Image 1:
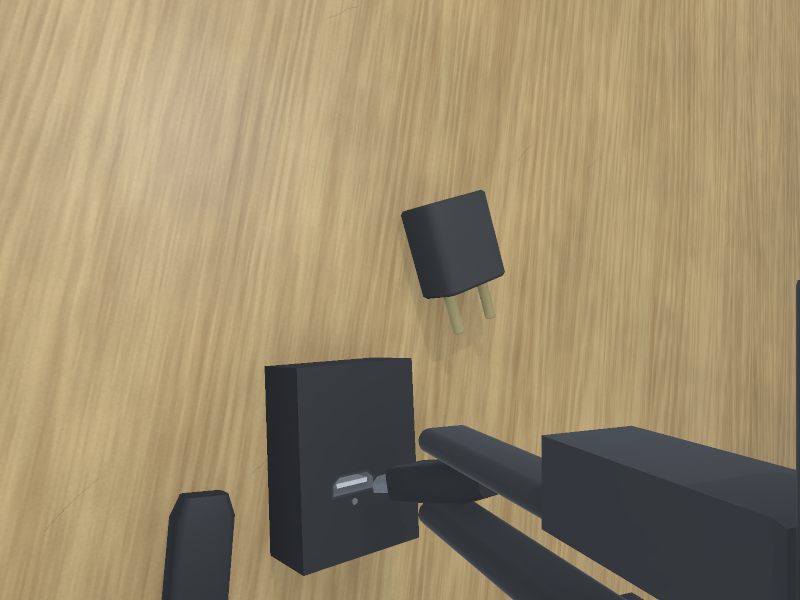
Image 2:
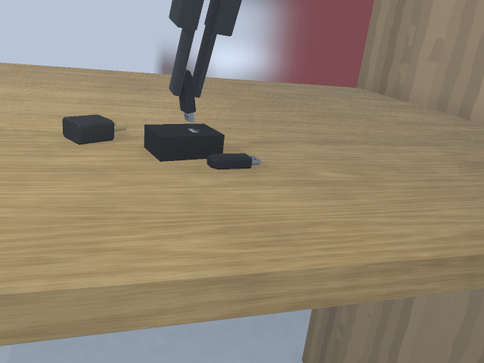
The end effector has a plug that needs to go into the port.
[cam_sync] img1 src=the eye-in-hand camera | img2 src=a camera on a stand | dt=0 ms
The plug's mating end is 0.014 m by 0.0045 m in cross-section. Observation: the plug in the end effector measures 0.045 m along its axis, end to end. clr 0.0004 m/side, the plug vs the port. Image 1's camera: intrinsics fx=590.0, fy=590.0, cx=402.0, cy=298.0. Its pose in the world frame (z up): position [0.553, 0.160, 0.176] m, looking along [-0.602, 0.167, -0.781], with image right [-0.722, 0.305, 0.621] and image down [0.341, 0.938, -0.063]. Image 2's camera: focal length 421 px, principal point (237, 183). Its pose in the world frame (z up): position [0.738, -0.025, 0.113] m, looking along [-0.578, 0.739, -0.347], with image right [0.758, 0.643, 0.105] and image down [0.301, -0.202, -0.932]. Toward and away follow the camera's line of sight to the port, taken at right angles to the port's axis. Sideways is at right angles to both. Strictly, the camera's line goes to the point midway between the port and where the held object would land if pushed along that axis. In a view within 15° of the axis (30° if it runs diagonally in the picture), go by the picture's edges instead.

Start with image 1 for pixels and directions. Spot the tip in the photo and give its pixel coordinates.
(390, 480)
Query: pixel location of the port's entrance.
(353, 483)
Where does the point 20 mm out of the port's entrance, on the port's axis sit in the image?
(393, 496)
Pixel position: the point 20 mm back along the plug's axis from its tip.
(432, 480)
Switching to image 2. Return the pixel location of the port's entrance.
(193, 130)
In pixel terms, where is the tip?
(189, 120)
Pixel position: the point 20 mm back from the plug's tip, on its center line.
(186, 98)
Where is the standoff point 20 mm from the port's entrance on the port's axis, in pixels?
(194, 108)
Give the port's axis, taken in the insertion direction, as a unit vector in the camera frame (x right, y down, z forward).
[-0.11, 0.93, 0.35]
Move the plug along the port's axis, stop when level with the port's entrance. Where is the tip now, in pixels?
(188, 128)
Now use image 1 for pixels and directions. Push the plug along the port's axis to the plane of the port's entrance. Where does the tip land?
(377, 476)
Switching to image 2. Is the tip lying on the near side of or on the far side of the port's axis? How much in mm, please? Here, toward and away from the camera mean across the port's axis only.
8 mm to the far side
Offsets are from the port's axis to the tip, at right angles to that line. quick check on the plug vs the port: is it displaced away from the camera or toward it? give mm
away from the camera, 8 mm
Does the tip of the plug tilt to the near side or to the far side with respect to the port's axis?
Far side
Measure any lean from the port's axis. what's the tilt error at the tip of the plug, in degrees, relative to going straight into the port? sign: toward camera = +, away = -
-4°
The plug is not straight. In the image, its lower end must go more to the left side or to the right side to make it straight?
left
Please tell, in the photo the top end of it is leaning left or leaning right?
left
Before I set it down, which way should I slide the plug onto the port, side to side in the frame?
Right
